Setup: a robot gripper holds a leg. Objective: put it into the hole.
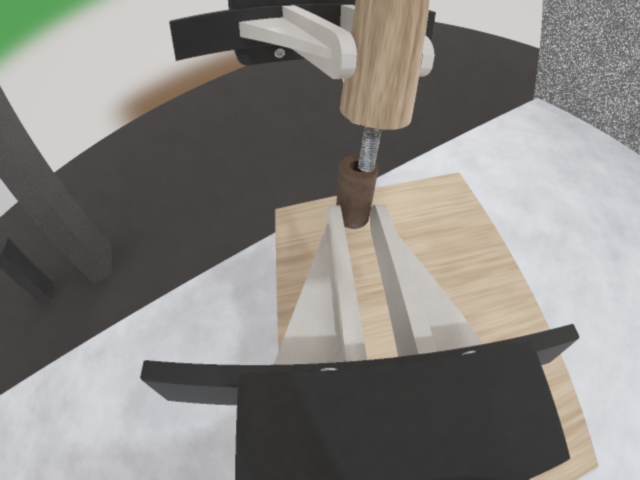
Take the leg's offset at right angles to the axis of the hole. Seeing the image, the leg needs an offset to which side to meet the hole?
The left
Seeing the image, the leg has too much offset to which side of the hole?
The right
